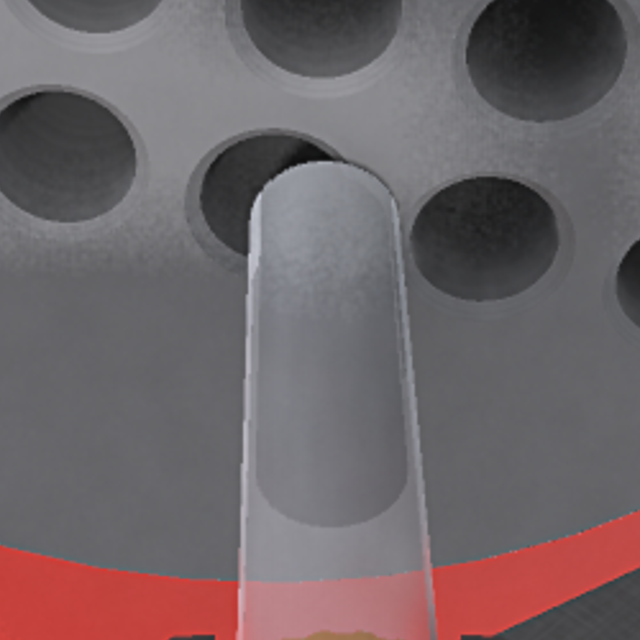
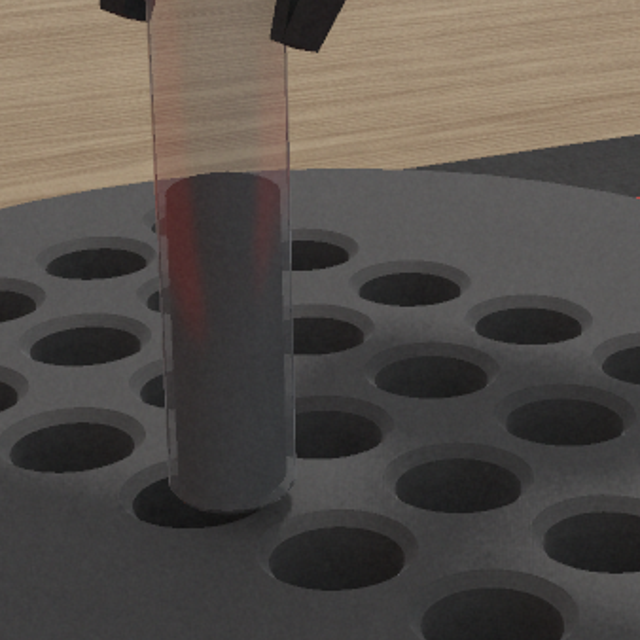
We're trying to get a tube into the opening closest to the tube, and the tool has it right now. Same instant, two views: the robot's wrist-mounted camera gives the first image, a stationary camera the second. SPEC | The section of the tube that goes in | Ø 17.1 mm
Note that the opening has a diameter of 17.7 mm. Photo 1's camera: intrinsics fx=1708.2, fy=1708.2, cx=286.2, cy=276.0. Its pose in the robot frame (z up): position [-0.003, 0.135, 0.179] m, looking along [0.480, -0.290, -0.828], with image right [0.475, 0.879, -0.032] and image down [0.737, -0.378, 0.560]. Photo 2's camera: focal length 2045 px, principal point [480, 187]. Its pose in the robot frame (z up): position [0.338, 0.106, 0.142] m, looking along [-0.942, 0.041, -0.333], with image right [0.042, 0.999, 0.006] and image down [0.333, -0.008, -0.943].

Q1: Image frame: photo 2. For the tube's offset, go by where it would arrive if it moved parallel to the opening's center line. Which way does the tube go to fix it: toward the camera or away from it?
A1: Away from the camera, 3.3 mm.
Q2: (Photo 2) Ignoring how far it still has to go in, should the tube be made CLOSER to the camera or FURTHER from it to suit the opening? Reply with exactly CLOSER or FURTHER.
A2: FURTHER
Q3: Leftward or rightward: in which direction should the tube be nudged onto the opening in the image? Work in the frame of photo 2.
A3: Leftward
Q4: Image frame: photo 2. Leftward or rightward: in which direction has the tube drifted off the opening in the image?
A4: Rightward
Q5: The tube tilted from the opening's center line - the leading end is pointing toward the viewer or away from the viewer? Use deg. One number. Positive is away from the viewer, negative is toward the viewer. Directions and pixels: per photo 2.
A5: +3
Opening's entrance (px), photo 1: [274, 207]
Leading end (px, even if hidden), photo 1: [324, 219]
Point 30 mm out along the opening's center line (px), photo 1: [263, 361]
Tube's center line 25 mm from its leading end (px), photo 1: [328, 356]
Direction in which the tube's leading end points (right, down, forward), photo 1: [0.00, -0.60, 0.80]
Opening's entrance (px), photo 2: [197, 490]
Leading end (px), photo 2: [232, 483]
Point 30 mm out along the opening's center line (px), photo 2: [188, 287]
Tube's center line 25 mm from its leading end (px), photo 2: [227, 317]
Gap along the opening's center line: 2.4 mm
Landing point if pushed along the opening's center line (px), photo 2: [233, 499]
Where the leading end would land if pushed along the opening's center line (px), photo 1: [324, 208]
